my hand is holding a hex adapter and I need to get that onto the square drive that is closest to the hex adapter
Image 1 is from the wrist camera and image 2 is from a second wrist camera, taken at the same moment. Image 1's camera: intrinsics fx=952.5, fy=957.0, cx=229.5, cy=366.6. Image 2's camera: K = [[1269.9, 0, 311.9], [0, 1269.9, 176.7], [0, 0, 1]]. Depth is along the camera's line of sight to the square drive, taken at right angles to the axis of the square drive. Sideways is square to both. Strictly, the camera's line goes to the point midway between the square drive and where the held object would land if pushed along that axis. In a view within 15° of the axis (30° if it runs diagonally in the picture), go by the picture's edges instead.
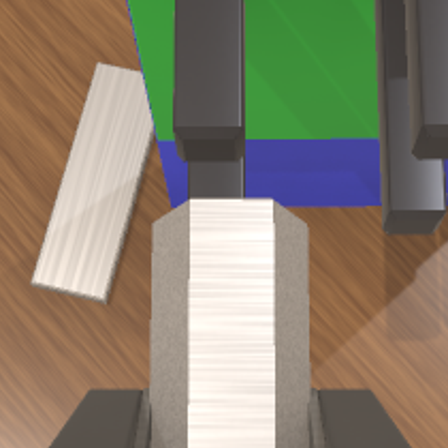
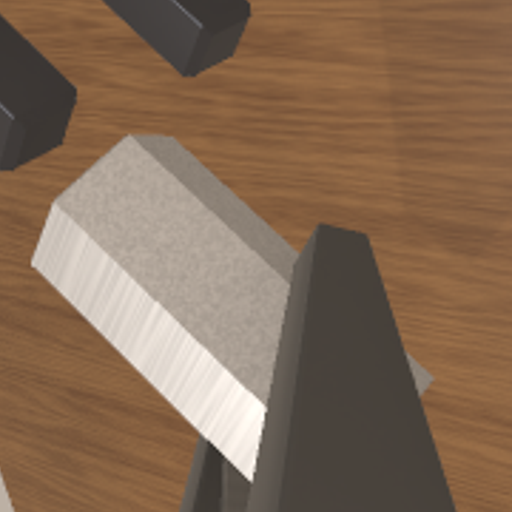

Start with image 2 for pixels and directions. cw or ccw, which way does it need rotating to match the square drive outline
ccw

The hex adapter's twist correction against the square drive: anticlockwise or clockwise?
The twist correction is anticlockwise.

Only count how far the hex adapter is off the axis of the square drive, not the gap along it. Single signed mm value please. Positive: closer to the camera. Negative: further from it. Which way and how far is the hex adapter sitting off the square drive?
4

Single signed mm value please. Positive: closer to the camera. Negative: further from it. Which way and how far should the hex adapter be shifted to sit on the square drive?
-4

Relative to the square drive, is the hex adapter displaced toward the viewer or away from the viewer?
Toward the viewer
